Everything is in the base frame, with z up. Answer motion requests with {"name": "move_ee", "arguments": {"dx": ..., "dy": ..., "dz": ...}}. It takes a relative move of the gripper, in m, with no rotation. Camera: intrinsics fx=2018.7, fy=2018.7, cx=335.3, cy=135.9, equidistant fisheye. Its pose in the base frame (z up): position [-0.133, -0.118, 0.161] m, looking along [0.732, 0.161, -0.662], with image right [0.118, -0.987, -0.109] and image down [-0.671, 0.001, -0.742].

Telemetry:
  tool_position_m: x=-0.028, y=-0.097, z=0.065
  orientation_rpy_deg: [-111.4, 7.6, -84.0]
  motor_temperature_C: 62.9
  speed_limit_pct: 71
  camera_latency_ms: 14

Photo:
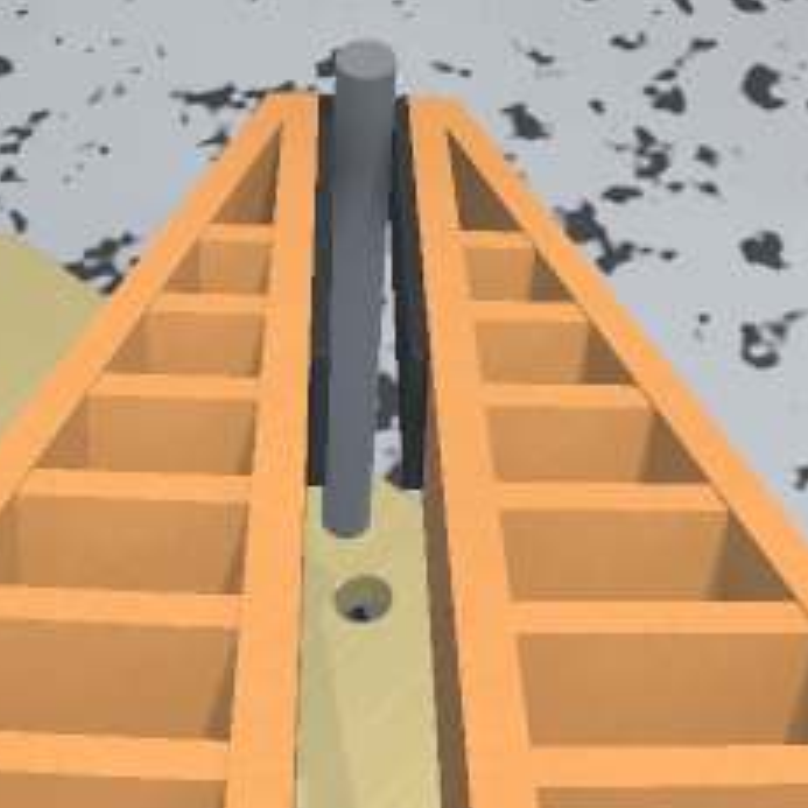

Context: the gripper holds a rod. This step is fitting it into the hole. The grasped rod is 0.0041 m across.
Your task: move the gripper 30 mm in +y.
{"name": "move_ee", "arguments": {"dx": 0.000, "dy": 0.030, "dz": 0.000}}
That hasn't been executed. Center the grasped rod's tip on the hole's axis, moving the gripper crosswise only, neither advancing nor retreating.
{"name": "move_ee", "arguments": {"dx": 0.000, "dy": 0.000, "dz": 0.000}}
